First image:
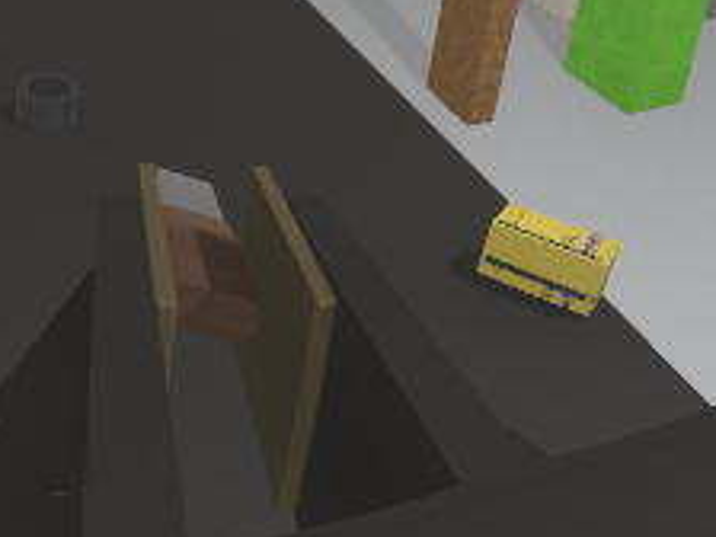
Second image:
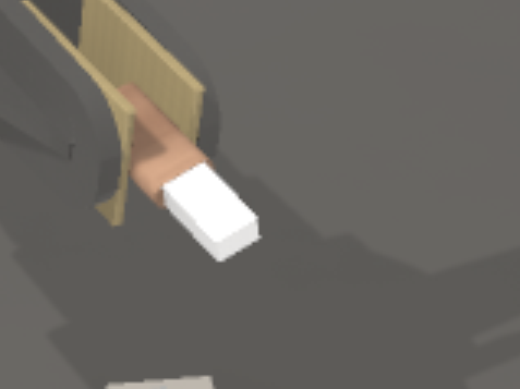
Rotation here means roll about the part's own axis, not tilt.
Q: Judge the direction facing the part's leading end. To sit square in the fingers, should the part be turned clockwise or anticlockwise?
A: Clockwise

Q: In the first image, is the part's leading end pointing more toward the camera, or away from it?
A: Away

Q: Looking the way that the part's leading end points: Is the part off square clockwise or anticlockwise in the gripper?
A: Clockwise
